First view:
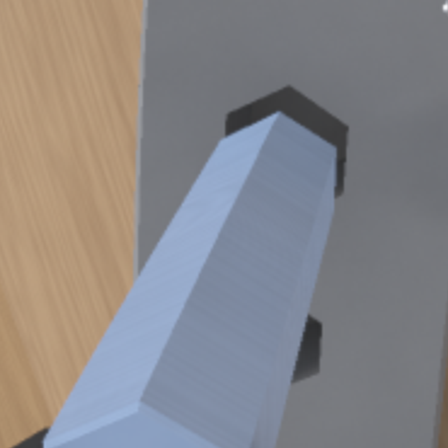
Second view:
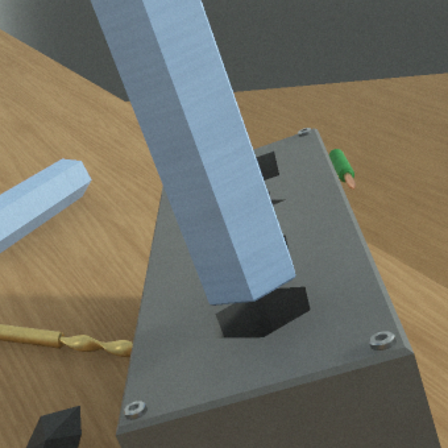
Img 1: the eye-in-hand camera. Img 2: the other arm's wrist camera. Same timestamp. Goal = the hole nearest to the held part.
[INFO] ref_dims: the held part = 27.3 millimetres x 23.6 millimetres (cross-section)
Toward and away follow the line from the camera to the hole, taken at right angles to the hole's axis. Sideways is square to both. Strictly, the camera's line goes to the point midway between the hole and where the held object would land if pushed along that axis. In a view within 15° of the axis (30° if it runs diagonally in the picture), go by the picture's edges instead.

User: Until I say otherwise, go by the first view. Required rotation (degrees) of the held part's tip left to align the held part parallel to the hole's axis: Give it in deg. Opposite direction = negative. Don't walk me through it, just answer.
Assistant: -2

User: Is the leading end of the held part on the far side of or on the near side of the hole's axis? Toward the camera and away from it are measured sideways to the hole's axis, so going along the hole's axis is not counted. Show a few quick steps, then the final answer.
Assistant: The first view: tip at (278,174), hole at (284,154)
The second view: tip at (251,283), hole at (260,312)
Let g be the gap along the axis, d the offset away from the first view's camera, and s the offset to the right in the first view
s ≈ 0.8 mm
In the first view it looks 4.3 mm out along the axis: 0.3 g + 0.95 d = 4.3
In the second view it looks 8.0 mm out along the axis: 0.9 g + 0.37 d + 0.21 s = 8.0
Solving: g = 7.9 mm, d = 2.0 mm
Final answer: Far side

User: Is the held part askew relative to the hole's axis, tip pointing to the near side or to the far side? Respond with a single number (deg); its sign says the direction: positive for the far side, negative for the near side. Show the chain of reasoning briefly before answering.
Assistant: If it were straight, the held part would be seen about 18° from end-on
It's seen about 20° from end-on
Its tail end leans 20 - 18 = 2° to the far side, so its tip points to the near side
Final answer: -2
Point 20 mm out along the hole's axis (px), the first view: (270,181)
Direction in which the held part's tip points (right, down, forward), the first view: [-0.03, -0.29, 0.96]
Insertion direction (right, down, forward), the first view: [-0.02, -0.25, 0.97]
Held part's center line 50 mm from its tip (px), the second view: (187,108)
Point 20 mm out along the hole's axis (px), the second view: (237,247)
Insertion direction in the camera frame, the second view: [0.37, 0.85, 0.37]
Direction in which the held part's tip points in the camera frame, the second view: [0.38, 0.86, 0.33]
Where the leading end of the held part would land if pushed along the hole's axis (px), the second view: (260,308)
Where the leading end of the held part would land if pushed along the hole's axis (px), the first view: (283,164)
